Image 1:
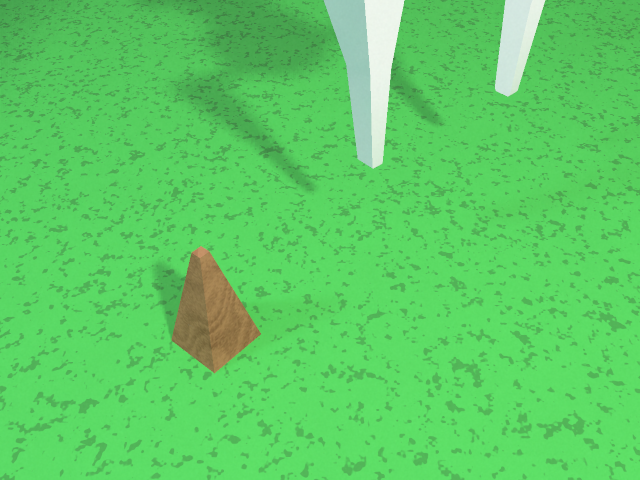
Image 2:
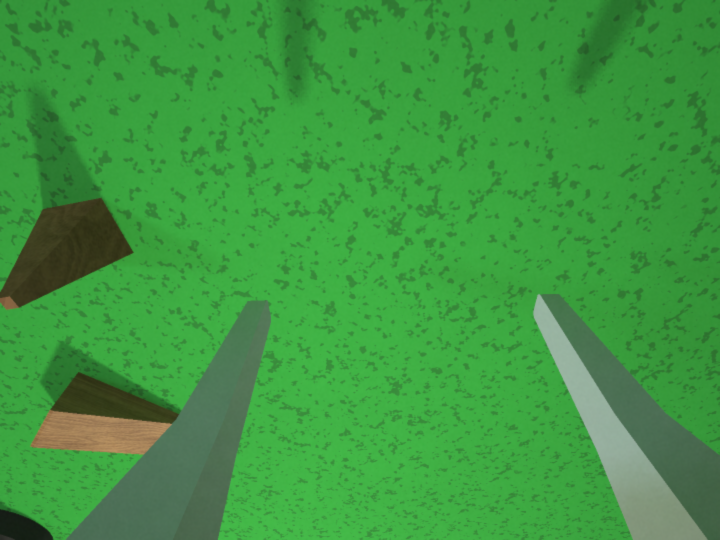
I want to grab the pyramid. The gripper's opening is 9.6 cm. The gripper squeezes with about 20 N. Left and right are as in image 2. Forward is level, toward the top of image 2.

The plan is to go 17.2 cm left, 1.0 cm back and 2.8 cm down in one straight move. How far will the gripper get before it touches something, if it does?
About 8.8 cm
